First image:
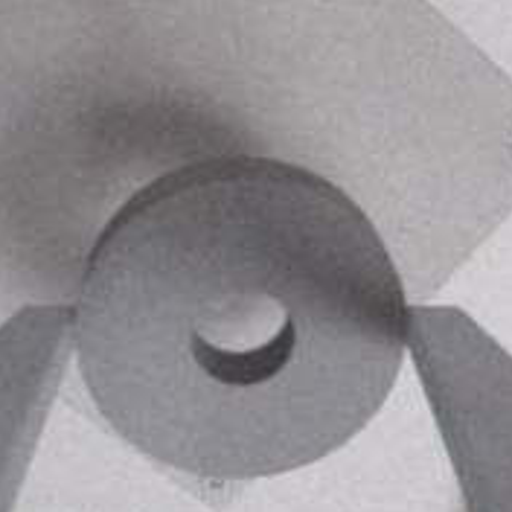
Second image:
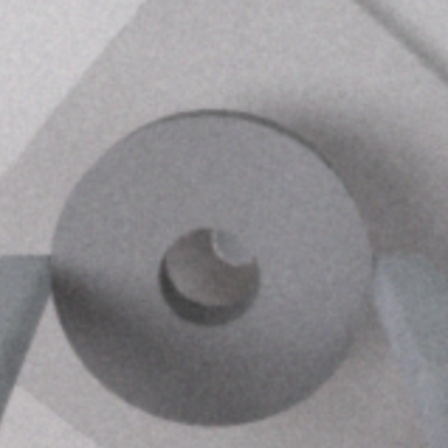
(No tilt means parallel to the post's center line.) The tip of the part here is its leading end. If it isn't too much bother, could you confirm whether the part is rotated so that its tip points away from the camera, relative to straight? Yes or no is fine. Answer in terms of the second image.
Yes
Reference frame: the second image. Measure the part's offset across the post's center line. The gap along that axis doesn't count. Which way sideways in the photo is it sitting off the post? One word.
left
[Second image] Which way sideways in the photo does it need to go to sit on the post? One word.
right
